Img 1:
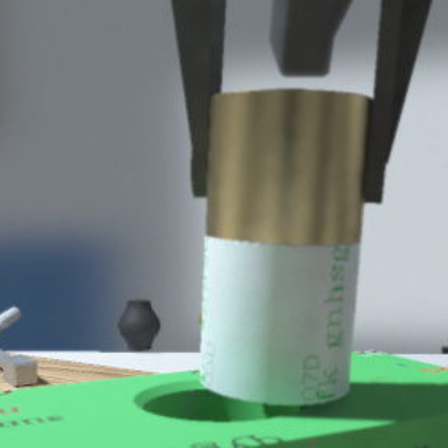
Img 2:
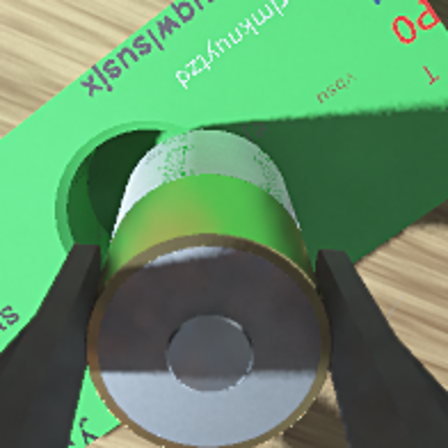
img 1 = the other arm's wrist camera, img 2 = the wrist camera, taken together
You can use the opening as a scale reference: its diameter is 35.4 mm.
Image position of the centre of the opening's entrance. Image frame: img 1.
(220, 397)
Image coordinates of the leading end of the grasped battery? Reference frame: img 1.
(273, 383)
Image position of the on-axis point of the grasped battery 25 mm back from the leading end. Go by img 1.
(280, 272)
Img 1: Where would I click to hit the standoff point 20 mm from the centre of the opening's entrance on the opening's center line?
(220, 309)
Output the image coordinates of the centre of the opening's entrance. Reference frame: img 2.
(150, 216)
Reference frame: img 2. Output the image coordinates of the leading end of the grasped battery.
(206, 210)
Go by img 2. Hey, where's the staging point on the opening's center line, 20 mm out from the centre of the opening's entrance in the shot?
(138, 246)
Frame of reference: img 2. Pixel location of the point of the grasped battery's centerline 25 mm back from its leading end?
(207, 254)
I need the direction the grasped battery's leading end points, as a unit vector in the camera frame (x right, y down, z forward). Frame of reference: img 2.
[-0.05, -0.36, 0.93]
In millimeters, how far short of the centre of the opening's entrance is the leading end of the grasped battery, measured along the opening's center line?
3.3 mm
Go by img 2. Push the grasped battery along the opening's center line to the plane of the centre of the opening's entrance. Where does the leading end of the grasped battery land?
(207, 206)
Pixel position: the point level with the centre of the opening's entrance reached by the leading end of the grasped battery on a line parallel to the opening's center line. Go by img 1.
(273, 397)
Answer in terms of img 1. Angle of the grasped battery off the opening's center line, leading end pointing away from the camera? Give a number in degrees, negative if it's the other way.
3
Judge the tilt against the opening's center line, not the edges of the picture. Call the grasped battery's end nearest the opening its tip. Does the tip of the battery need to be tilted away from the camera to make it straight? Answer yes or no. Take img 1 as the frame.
no
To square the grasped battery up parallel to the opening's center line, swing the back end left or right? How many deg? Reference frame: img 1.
left, 3°
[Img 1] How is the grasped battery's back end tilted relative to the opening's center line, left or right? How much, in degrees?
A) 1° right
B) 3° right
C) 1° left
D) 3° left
B
